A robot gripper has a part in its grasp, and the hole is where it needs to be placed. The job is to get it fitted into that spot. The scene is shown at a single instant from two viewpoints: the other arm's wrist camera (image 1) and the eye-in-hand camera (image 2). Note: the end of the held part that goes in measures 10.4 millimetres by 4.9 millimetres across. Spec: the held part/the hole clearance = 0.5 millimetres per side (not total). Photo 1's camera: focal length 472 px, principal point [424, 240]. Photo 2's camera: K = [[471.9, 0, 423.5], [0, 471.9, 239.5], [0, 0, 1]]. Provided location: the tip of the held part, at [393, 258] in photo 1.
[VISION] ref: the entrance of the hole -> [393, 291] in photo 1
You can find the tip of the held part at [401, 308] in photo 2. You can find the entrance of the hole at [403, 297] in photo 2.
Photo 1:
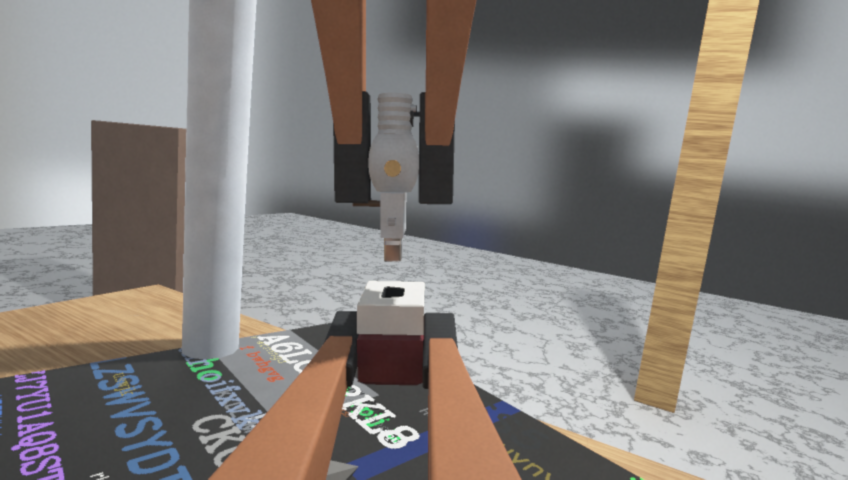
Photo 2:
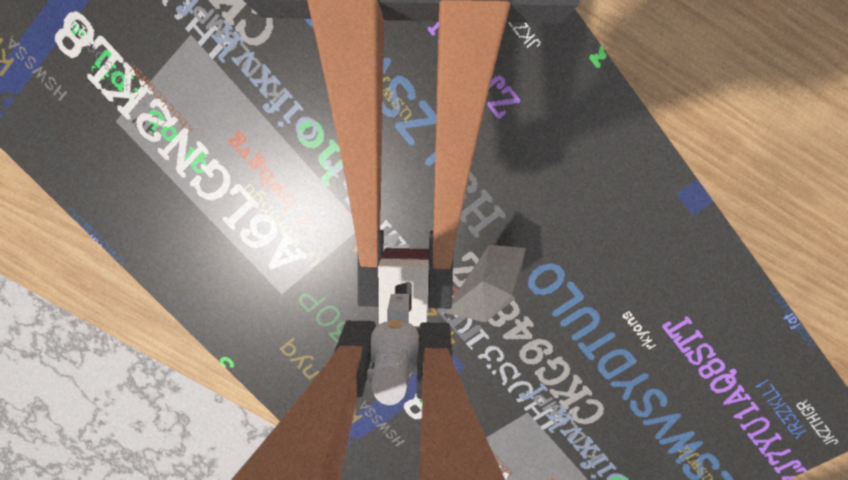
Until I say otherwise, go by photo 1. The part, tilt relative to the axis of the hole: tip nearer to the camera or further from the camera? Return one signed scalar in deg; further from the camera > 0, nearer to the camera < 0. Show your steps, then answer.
If it were straight, the part would be seen about 77° from end-on
It's seen about 78° from end-on
Its rear end leans 78 - 77 = 1° further from the camera, so its tip points nearer to the camera
=> -1
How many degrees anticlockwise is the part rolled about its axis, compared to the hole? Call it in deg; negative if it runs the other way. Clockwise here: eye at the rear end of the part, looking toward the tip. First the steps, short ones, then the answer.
Across its tip, its midline runs from [385, 258] to [401, 258]
Matched to the hole, that would run from [385, 258] to [401, 258]
So it's rolled about 0°
=> 0
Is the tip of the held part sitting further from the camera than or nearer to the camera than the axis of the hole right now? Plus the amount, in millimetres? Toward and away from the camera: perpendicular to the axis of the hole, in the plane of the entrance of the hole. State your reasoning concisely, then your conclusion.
Photo 1: tip at [393, 258], hole at [393, 291]
Photo 2: tip at [401, 308], hole at [403, 297]
Let g be the gap along the axis, d the offset away from photo 1's camera, and s the offset to the right in photo 1
s ≈ 0.0 mm
In photo 1 it looks 9.6 mm out along the axis: 0.96 g + 0.29 d = 9.6
In photo 2 it looks 4.1 mm out along the axis: 0.4 g + 0.9 d + 0.19 s = 4.1
Solving: g = 10.0 mm, d = 0.1 mm
=> further, 0.1 mm
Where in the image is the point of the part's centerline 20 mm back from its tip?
[394, 188]
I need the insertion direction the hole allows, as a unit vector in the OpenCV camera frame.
[-0.02, 0.98, 0.18]
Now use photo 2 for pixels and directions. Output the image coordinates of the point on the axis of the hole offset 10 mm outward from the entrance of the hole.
[401, 308]
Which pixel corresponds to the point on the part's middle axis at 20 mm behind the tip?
[396, 337]
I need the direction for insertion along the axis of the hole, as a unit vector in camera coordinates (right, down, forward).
[0.02, -0.29, 0.96]
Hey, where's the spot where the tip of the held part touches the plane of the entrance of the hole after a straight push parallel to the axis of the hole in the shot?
[403, 297]
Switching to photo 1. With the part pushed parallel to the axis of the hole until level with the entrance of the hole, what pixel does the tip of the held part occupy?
[393, 291]
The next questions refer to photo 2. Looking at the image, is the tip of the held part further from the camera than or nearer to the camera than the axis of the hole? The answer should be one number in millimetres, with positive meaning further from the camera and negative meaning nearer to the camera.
0.1
